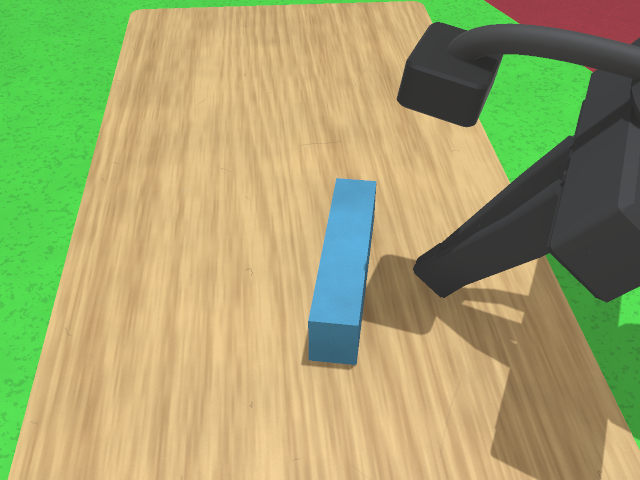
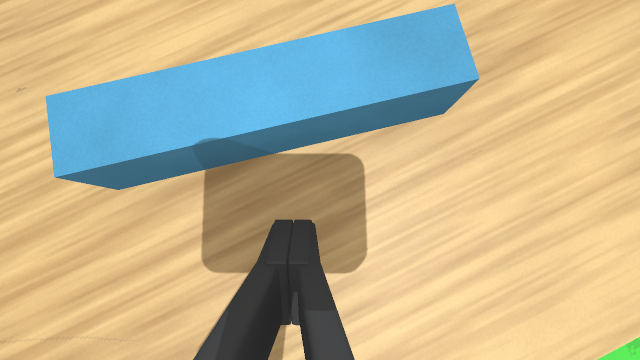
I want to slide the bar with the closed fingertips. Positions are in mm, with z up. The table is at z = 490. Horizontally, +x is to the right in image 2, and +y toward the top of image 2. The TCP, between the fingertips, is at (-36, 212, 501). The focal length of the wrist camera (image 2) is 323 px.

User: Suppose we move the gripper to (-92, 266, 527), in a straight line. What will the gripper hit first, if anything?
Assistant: The bar

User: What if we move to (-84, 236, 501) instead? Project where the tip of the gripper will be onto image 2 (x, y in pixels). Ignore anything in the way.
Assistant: (159, 179)
